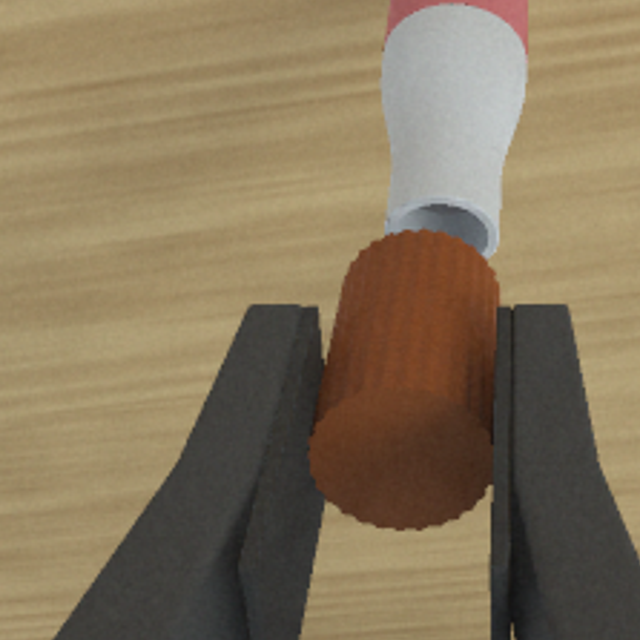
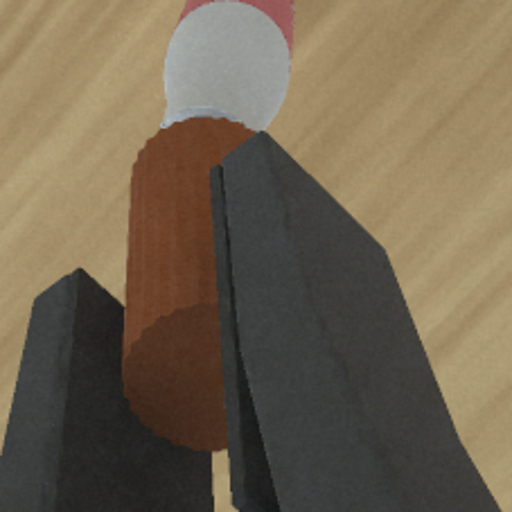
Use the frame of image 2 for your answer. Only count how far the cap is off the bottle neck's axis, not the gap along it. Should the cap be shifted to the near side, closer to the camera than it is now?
No
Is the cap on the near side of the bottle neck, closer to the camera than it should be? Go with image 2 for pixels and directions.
Yes
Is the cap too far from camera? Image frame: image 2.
No
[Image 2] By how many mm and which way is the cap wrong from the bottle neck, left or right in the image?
1 mm right
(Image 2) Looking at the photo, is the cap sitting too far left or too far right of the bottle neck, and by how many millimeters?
Too far right, 1 mm
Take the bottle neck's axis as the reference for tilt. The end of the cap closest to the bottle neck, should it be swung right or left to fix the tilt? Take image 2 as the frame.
It should be swung right.
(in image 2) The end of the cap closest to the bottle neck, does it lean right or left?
It leans left.
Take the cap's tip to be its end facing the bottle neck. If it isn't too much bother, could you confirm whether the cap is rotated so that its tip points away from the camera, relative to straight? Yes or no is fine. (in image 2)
No
